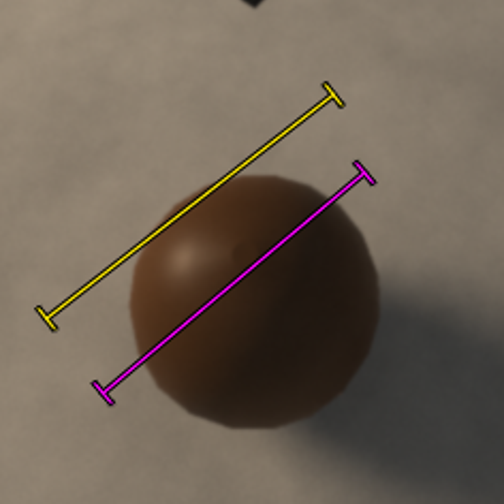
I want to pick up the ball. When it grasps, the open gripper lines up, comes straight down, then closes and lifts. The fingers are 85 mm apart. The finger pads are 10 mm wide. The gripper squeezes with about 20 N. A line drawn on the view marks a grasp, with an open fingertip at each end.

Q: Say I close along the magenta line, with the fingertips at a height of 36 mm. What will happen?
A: It's held firmly, and lifts cleanly.
